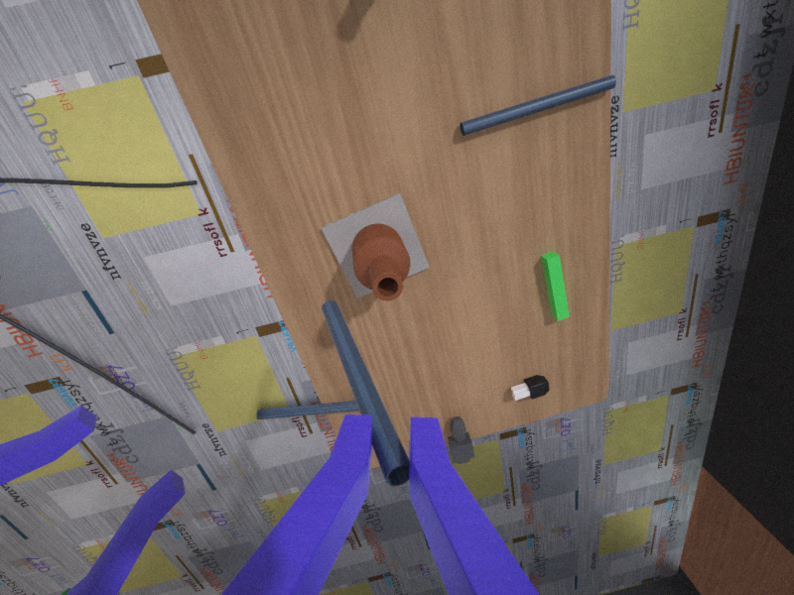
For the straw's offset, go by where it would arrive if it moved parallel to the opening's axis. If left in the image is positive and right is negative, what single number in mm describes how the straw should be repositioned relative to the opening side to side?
-33 mm
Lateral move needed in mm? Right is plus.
33 mm
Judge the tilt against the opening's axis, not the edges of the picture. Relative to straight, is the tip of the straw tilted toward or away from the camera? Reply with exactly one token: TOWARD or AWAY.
TOWARD
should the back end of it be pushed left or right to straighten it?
left
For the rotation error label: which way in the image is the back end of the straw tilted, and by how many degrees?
Right, 12°
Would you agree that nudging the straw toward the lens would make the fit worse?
Yes
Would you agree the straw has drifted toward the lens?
Yes
